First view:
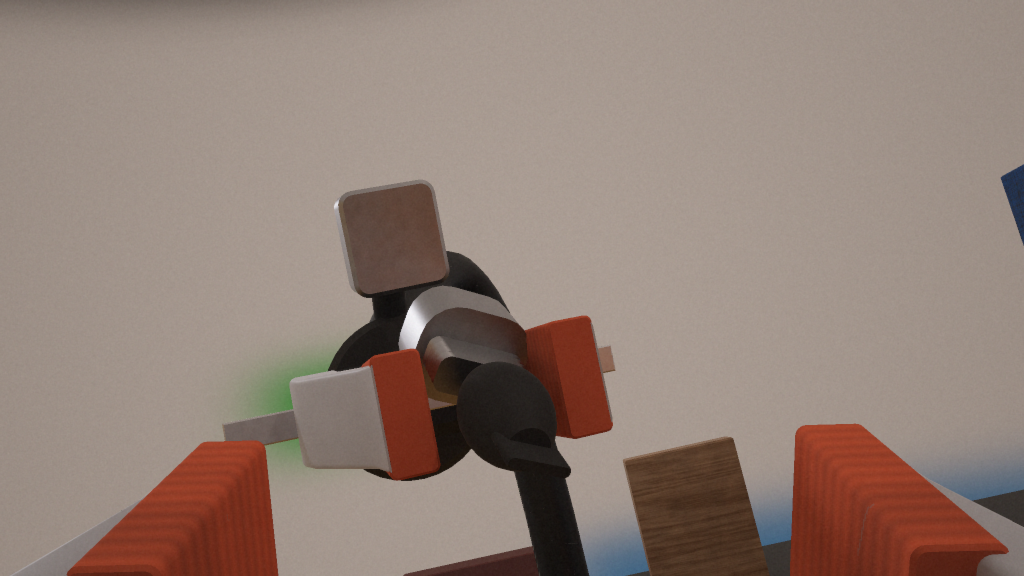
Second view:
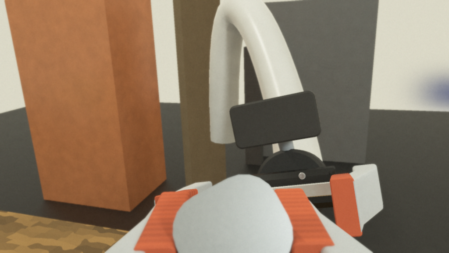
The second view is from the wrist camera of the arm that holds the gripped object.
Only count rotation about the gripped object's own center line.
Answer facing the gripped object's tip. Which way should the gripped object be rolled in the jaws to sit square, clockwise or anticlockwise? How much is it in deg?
anticlockwise, 25.9°
